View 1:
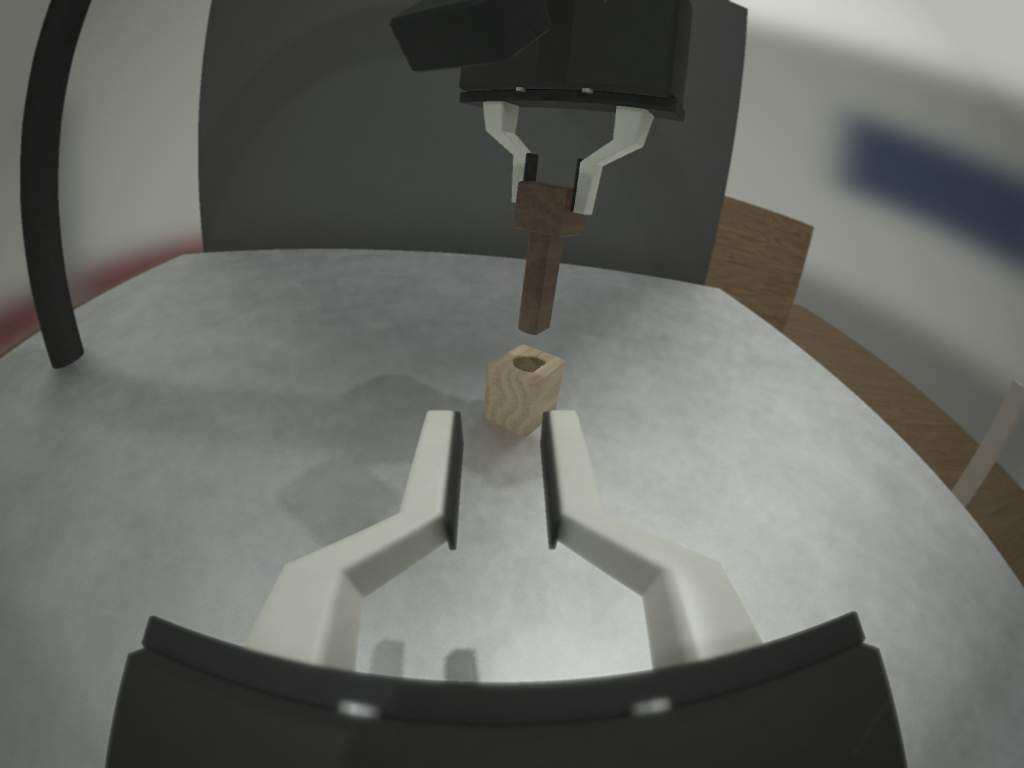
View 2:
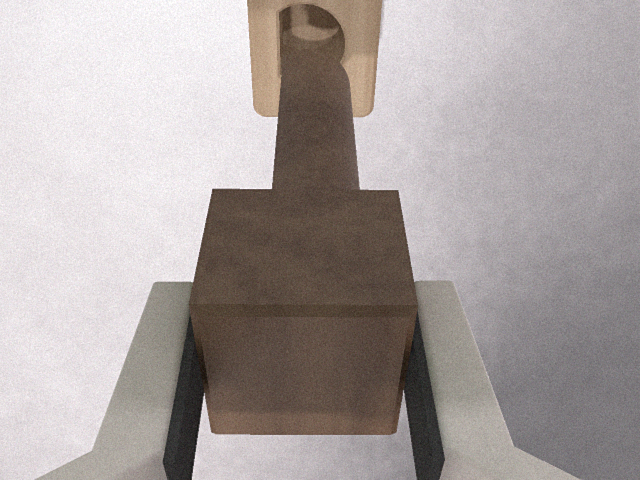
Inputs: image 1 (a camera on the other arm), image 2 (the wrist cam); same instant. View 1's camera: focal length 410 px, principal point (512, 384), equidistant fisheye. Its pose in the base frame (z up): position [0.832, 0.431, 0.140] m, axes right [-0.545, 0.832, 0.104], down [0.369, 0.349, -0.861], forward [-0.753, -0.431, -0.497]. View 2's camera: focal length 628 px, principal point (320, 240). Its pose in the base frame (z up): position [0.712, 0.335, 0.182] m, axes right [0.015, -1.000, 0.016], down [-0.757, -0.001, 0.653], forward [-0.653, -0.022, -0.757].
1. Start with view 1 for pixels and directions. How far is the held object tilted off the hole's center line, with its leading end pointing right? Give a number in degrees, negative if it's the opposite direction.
0

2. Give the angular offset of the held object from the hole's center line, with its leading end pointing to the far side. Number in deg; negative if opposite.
0

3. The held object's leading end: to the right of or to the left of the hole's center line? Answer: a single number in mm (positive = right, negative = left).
-0.4

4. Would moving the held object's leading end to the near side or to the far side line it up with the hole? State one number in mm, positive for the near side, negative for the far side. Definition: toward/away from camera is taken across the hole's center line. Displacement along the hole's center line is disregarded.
1.1

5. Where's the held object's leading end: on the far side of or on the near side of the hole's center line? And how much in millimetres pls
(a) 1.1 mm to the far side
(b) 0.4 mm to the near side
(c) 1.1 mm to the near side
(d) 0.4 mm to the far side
a
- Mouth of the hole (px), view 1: (530, 363)
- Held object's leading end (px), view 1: (534, 328)
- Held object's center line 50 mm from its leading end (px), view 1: (547, 238)
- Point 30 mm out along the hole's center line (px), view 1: (537, 313)
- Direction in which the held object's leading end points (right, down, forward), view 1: [-0.11, 0.86, 0.50]
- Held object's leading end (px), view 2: (307, 89)
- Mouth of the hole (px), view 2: (304, 46)
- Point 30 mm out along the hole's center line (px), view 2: (303, 106)
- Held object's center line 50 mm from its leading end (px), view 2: (305, 237)
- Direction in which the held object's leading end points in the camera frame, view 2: [-0.01, -0.65, 0.76]
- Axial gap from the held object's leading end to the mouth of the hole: 20.9 mm
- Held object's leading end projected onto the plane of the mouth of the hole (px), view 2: (307, 49)
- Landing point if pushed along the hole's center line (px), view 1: (529, 362)
